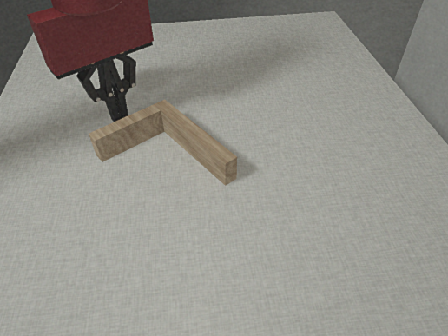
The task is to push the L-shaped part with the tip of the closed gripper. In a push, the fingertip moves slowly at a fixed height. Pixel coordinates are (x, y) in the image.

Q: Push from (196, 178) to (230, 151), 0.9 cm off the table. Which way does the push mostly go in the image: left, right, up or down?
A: right

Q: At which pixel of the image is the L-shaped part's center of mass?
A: (167, 136)

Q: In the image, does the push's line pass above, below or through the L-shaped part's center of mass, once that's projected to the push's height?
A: Below it

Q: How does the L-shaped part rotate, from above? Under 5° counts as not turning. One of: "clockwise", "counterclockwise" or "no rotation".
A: counterclockwise
